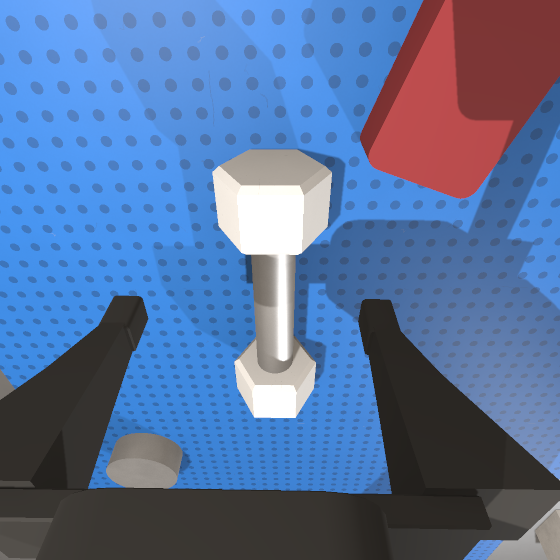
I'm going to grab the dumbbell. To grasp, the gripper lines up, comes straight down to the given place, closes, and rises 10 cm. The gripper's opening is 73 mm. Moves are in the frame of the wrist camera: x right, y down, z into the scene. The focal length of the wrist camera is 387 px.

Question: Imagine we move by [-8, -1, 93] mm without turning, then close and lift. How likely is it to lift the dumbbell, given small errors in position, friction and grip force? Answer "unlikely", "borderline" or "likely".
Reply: borderline
